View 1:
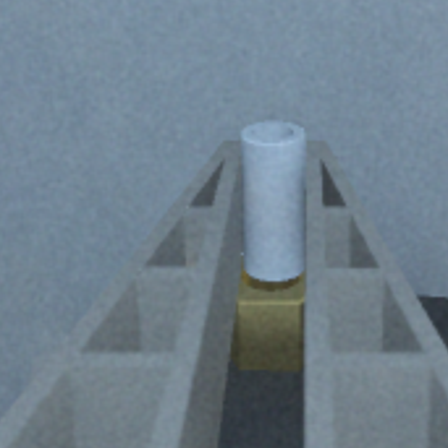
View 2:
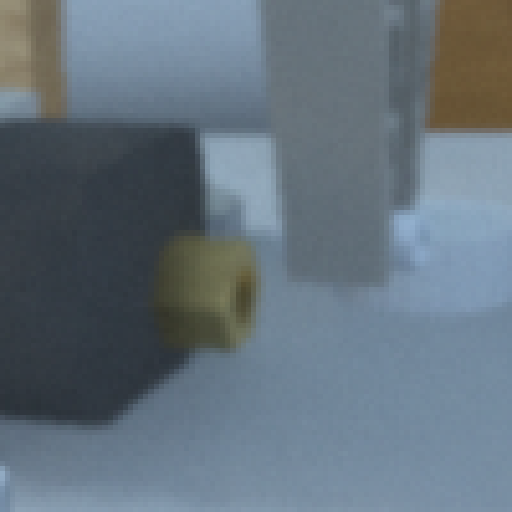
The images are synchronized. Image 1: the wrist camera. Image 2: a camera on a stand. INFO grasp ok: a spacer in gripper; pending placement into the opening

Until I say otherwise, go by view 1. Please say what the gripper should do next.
Move the spacer 0.6 mm left and 10.6 mm away from the camera. Then guide it straight in.
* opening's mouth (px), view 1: [271, 275]
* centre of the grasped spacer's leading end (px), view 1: [274, 264]
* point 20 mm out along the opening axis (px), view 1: [270, 160]
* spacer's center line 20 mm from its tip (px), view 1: [272, 138]
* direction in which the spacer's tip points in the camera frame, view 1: [0.00, 0.96, 0.29]
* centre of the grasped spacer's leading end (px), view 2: [288, 235]
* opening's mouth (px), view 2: [243, 296]
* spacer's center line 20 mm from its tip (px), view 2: [415, 242]
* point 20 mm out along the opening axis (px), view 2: [366, 305]
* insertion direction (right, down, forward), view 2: [-0.91, -0.09, 0.40]
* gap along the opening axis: 7.8 mm
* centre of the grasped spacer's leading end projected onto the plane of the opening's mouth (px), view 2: [241, 232]
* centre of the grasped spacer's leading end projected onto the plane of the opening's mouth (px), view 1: [275, 311]
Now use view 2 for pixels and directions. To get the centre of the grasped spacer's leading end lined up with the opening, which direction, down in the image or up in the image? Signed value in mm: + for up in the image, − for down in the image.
-9.9
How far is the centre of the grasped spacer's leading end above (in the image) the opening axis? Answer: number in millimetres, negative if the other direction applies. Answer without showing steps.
9.9
